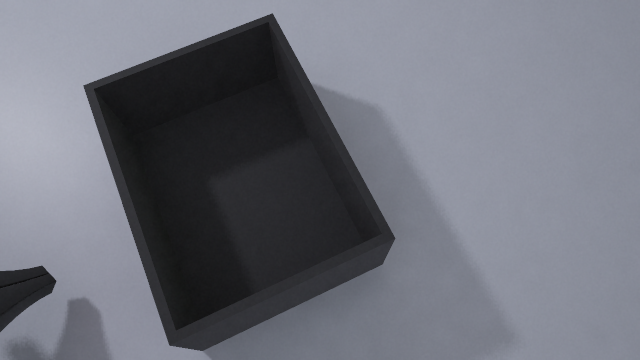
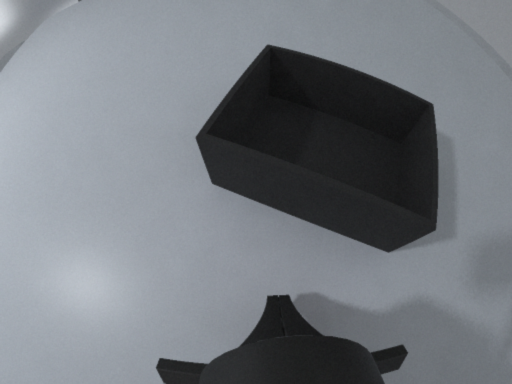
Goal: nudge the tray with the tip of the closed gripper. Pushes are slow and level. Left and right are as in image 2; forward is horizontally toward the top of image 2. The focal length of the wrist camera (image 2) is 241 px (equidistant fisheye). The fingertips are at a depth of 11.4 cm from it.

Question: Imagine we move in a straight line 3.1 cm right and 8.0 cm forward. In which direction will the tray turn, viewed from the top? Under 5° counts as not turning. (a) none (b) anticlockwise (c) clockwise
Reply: a
